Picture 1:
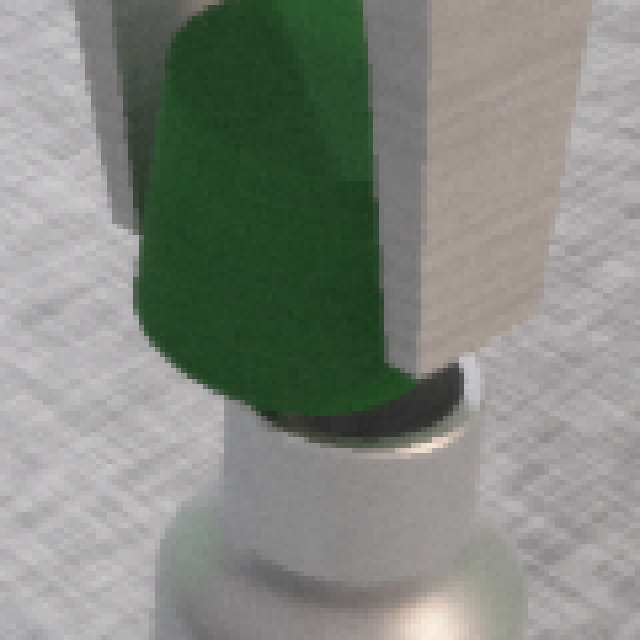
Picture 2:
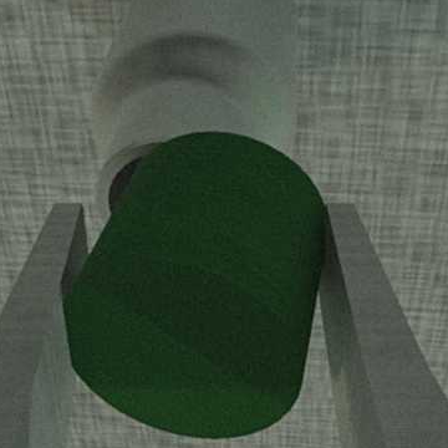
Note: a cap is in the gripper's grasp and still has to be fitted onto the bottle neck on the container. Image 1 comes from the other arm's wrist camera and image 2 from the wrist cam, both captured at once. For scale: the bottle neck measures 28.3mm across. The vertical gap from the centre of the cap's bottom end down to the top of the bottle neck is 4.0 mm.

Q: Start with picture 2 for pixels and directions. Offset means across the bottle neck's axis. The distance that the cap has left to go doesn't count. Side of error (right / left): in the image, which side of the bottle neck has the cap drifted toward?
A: Right
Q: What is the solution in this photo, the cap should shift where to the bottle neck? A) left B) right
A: A
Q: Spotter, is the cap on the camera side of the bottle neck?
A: Yes
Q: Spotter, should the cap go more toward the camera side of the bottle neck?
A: No
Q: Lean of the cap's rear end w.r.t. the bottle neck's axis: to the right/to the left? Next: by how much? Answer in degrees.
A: 8° left
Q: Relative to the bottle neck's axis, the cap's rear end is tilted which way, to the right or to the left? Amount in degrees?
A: 8° left
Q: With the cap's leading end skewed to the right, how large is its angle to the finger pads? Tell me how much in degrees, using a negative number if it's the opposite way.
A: +13
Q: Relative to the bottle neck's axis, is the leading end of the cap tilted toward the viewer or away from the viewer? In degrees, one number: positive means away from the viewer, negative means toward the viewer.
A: -1
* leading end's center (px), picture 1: [287, 310]
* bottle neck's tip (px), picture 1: [357, 373]
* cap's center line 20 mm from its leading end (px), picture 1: [315, 165]
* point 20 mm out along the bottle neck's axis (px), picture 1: [370, 218]
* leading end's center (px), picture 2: [226, 216]
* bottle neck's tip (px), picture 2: [173, 206]
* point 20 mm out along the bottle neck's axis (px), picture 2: [155, 286]
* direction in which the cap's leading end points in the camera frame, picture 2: [0.23, -0.55, 0.81]
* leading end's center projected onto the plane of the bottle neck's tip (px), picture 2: [227, 202]
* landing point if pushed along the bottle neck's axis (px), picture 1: [285, 340]
